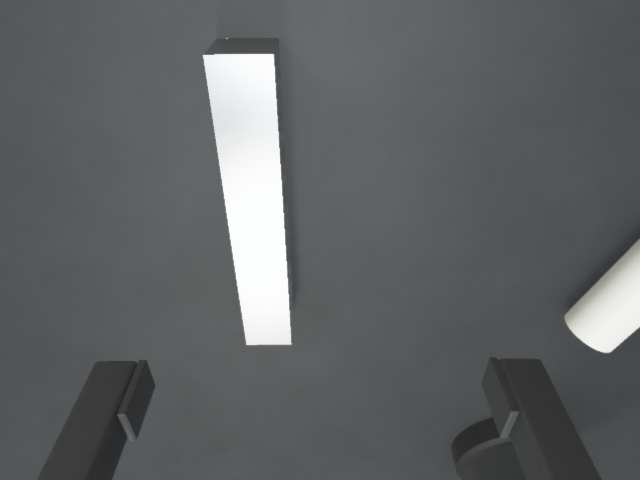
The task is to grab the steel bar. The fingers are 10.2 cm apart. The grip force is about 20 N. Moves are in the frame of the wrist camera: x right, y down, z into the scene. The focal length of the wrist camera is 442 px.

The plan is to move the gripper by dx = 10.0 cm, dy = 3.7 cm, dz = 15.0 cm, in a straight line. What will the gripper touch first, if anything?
Nothing

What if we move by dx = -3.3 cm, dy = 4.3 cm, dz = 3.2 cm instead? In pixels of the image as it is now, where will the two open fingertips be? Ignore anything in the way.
(95, 462) and (365, 460)

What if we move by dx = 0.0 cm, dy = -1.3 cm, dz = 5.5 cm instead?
(200, 304) and (437, 302)

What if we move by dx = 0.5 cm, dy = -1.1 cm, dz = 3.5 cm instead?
(199, 315) and (463, 313)
